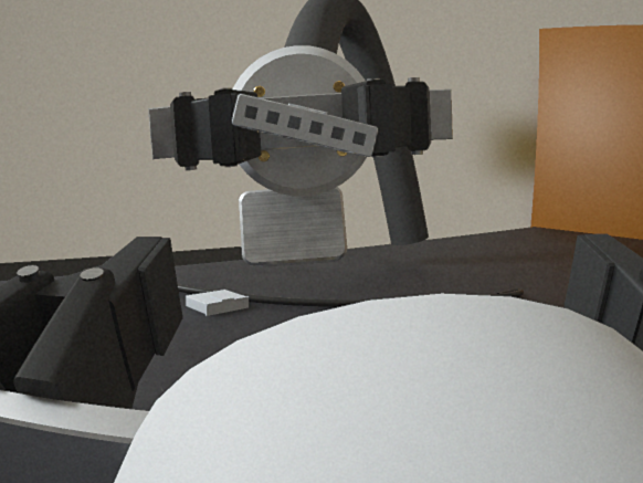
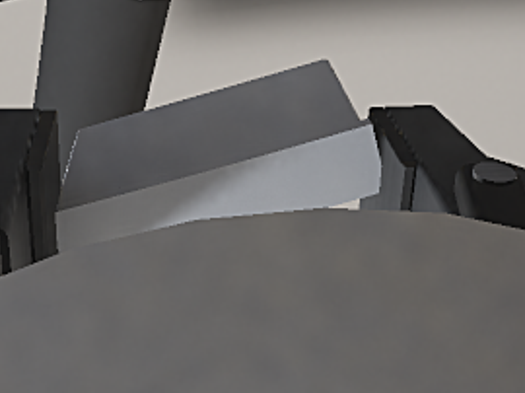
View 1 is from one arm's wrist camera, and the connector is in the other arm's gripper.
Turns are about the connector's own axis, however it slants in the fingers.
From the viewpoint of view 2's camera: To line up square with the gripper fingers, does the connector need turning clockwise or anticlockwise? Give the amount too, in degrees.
17° clockwise

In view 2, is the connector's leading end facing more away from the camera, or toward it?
Away
